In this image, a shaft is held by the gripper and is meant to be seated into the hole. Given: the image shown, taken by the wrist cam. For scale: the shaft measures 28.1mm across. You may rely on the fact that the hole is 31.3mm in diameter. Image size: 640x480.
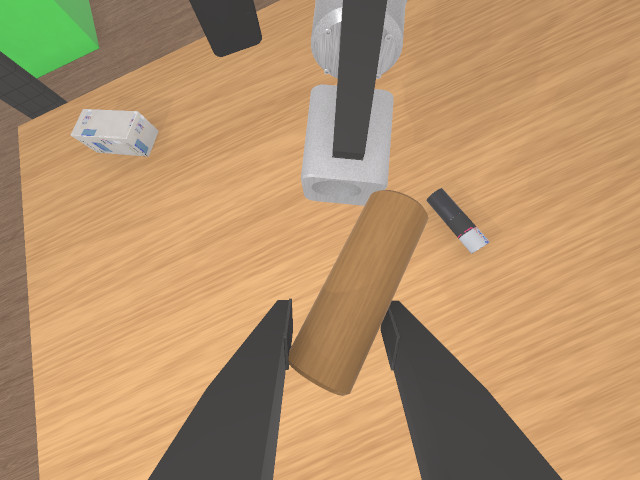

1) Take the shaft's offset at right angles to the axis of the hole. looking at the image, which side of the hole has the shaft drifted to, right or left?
right

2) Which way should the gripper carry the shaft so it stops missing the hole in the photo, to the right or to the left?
It should carry it to the left.

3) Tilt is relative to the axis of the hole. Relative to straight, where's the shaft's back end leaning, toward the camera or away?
It's leaning toward the camera.

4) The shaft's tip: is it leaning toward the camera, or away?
away

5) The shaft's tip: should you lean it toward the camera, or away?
toward

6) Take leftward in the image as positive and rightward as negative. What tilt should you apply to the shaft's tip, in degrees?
21°

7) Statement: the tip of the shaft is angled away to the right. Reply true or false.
true

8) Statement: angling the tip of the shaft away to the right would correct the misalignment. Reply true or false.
false

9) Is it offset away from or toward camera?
Toward

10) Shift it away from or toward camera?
Away

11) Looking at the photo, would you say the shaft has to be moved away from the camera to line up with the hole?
Yes
